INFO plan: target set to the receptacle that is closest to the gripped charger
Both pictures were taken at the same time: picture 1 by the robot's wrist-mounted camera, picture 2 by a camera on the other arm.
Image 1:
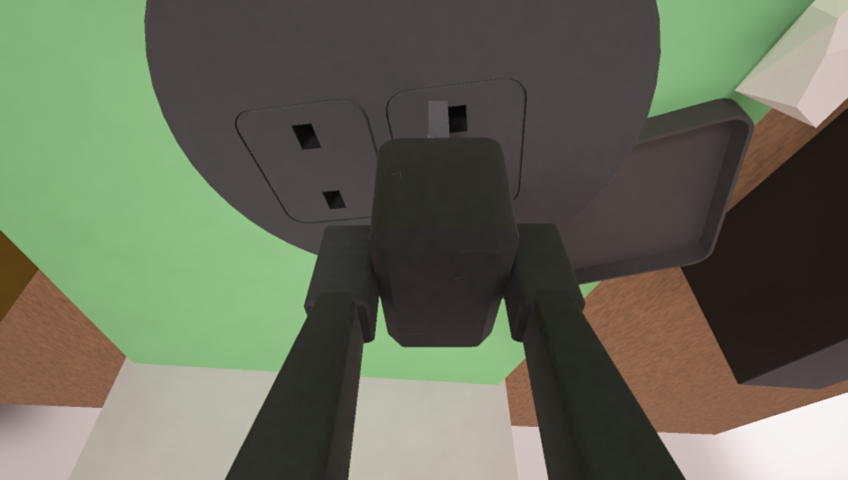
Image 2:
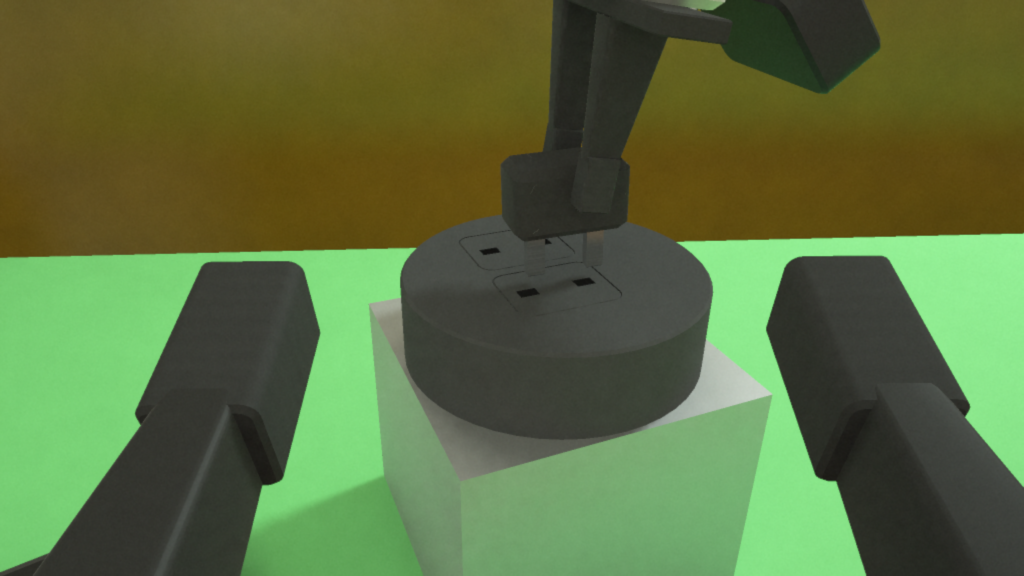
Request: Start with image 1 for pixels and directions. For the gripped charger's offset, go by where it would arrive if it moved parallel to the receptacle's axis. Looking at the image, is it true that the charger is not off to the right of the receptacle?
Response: Yes
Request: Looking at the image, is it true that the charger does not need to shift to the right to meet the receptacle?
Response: No
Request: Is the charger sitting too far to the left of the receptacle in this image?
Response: Yes
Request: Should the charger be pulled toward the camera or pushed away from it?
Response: pushed
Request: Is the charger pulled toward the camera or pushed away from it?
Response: pulled
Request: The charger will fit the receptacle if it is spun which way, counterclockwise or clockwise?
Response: counterclockwise
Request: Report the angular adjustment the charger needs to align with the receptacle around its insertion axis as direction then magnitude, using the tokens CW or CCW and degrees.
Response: CCW 6.8
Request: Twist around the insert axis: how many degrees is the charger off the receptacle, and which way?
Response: 6.8°, clockwise
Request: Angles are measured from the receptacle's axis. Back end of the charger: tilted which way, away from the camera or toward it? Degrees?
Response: Away from the camera, 2.1°
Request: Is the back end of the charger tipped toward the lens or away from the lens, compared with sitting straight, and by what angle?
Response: Away from the lens, 2.1°
